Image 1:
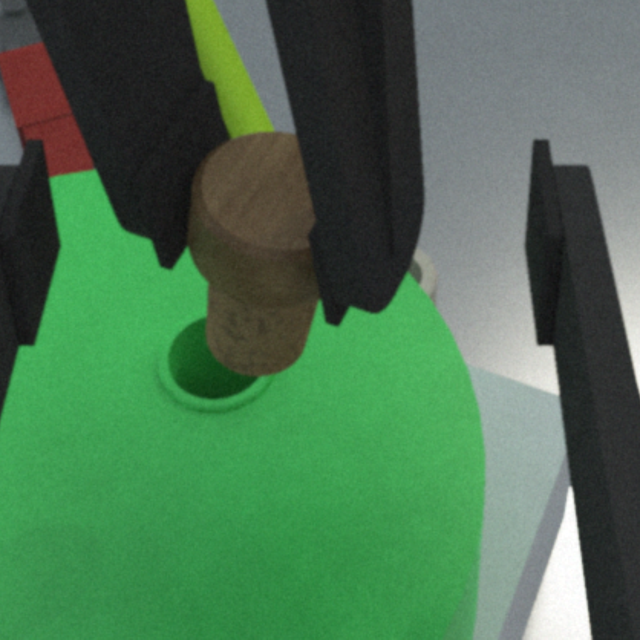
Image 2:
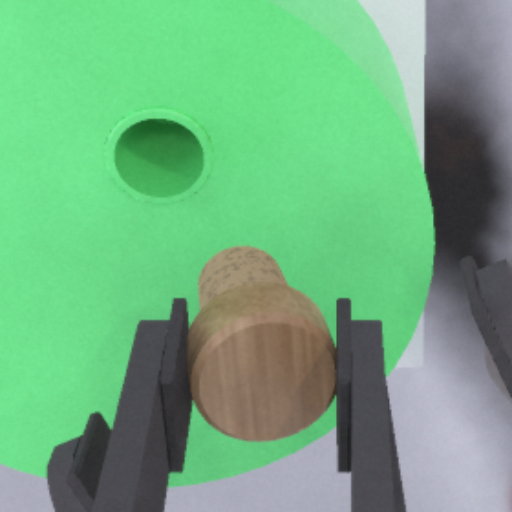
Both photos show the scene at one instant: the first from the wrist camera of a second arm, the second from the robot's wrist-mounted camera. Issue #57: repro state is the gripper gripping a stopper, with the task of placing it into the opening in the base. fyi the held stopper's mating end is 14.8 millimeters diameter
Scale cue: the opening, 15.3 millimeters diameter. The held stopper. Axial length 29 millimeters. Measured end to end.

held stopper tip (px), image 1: [256, 334]
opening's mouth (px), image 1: [217, 356]
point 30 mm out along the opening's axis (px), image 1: [196, 232]
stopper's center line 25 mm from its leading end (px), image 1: [277, 210]
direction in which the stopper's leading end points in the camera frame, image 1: [-0.16, 0.71, 0.68]
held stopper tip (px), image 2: [240, 284]
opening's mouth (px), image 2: [159, 158]
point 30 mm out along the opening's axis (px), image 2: [146, 254]
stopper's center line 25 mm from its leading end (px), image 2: [263, 367]
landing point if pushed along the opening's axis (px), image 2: [241, 201]
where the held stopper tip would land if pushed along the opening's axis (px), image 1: [270, 435]
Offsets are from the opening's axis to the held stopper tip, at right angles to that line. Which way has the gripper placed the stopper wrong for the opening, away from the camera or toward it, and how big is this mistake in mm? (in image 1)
Toward the camera, 15.1 mm.
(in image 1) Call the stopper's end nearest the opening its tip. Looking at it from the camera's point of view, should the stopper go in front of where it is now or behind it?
behind
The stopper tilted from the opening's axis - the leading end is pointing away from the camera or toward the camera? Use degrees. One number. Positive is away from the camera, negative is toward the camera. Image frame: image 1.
0
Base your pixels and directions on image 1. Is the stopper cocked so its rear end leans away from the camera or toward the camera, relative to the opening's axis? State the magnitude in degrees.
0°
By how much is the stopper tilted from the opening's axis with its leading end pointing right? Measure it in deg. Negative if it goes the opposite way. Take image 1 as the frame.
-10
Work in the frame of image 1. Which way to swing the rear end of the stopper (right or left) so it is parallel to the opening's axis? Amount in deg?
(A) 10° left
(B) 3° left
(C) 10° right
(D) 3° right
A
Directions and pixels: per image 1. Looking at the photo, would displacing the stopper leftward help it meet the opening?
Yes
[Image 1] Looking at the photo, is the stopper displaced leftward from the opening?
No
